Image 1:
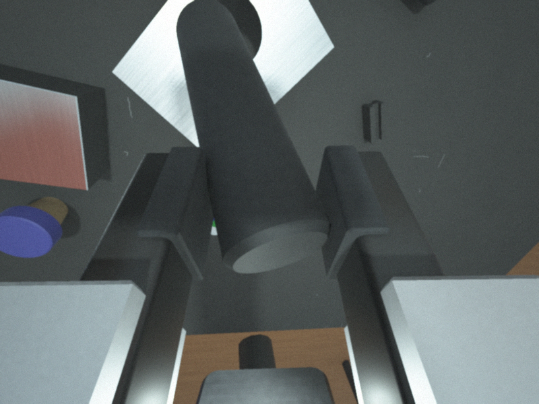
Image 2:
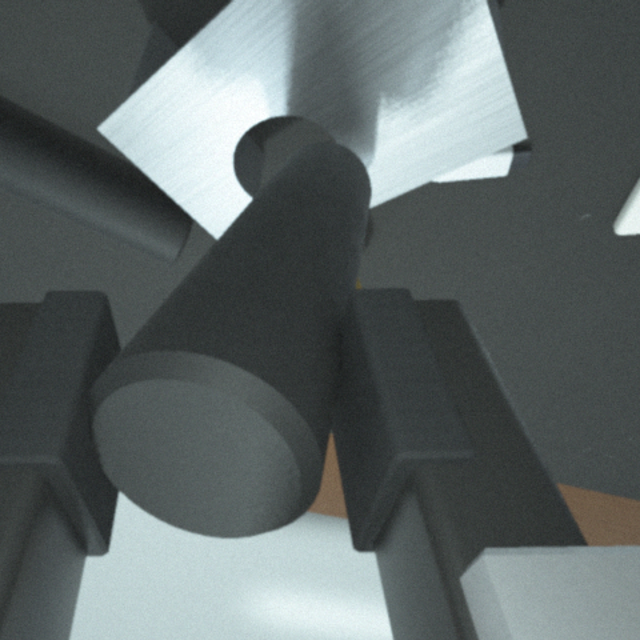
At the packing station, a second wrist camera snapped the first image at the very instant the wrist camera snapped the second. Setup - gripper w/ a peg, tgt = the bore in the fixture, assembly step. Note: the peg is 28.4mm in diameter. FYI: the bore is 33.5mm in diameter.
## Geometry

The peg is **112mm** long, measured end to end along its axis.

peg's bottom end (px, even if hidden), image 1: (207, 33)
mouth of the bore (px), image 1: (230, 32)
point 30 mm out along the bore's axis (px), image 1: (232, 26)
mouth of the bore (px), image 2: (286, 167)
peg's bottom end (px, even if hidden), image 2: (321, 195)
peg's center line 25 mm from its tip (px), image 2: (308, 222)
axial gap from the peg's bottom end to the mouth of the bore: 11.2 mm
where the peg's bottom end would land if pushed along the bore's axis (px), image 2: (324, 167)
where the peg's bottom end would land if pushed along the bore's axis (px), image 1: (208, 35)
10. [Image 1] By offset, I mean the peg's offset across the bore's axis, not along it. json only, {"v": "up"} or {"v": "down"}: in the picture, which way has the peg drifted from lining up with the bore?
{"v": "down"}
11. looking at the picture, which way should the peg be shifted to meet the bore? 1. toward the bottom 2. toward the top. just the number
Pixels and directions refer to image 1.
2
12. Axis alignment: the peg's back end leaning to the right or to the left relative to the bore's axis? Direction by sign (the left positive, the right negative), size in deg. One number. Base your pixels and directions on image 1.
-8
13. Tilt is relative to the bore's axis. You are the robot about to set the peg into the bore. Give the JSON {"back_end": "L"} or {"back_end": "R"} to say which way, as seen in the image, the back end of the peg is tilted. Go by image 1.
{"back_end": "R"}
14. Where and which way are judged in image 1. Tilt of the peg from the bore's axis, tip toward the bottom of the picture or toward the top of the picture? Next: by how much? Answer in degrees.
up, 27°
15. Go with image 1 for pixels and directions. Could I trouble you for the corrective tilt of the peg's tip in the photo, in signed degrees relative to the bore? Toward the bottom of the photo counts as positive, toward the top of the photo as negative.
+27°
